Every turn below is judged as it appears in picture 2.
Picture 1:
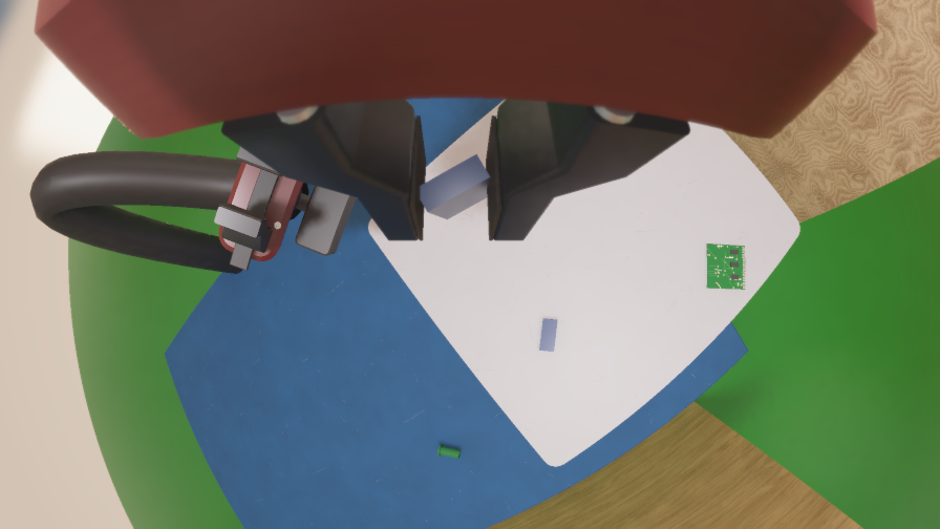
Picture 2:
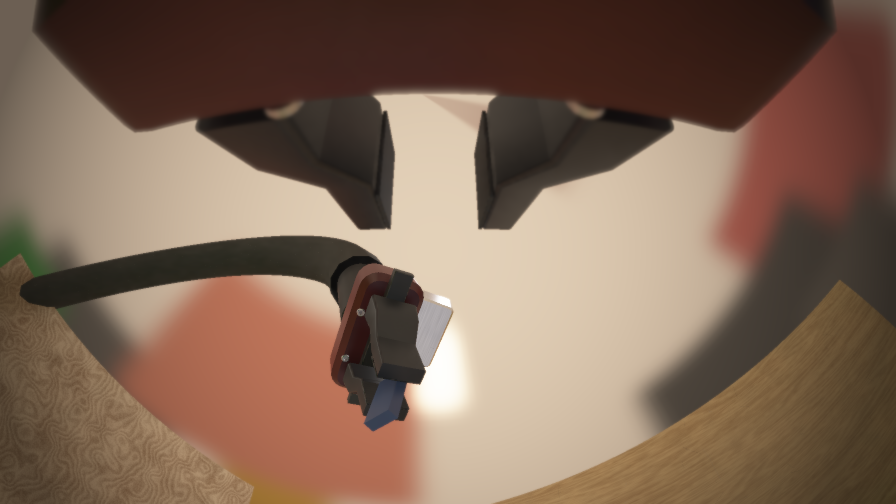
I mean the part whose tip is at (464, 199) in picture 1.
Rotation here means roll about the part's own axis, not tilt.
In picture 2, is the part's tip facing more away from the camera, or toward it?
toward

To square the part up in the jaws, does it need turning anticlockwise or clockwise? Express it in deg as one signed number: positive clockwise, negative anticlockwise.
-28.9

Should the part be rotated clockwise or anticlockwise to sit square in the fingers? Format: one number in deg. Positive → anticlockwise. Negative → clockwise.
+28.9
